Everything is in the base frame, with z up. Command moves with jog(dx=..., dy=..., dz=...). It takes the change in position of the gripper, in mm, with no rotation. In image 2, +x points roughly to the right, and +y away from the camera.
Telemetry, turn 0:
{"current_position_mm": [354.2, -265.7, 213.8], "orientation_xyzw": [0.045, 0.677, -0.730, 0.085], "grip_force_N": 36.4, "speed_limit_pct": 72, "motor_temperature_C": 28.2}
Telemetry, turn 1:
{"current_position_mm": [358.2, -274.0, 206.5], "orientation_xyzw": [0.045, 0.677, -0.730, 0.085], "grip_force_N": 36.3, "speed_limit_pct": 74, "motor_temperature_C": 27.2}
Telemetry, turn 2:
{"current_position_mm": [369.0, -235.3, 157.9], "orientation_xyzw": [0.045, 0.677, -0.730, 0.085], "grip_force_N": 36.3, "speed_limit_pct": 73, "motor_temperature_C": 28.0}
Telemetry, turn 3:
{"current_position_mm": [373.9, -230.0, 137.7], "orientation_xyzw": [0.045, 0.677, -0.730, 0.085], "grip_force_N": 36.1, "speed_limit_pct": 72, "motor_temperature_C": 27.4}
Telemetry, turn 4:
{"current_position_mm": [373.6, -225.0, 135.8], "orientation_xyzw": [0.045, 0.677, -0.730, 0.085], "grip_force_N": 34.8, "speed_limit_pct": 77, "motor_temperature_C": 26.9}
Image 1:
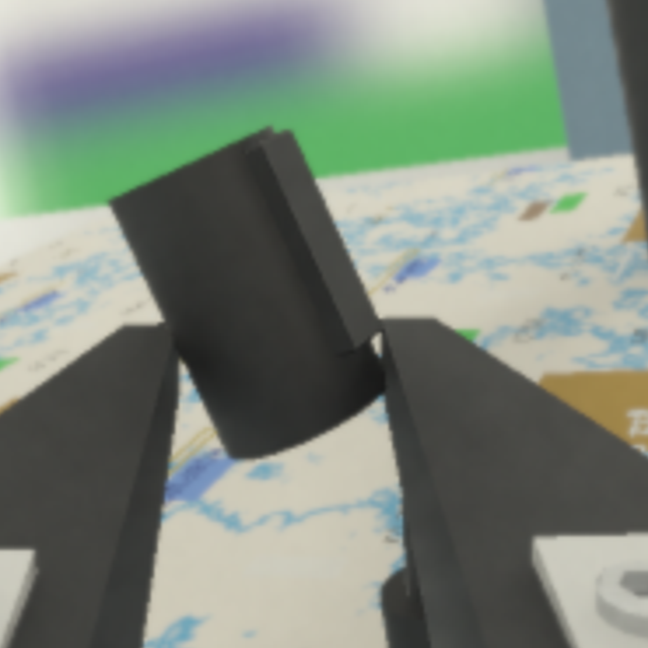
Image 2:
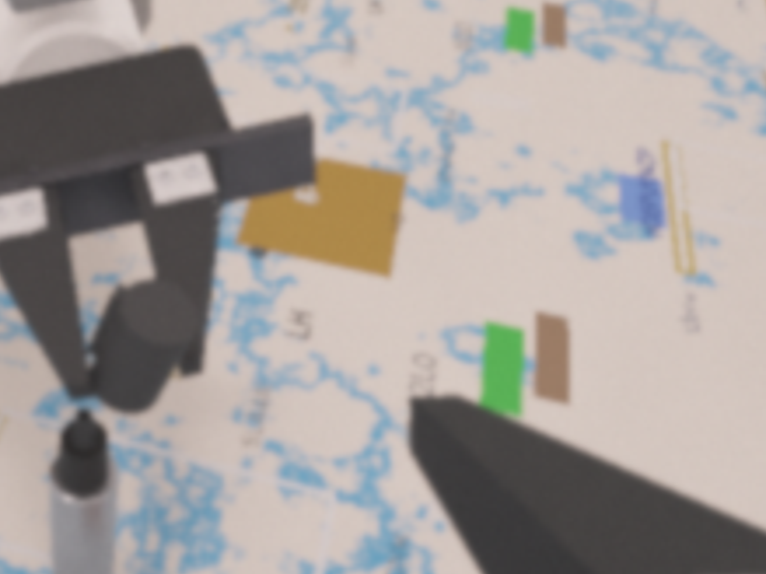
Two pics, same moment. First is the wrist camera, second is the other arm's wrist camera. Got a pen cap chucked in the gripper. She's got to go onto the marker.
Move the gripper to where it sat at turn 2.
jog(dx=-4.6, dy=-10.3, dz=22.1)
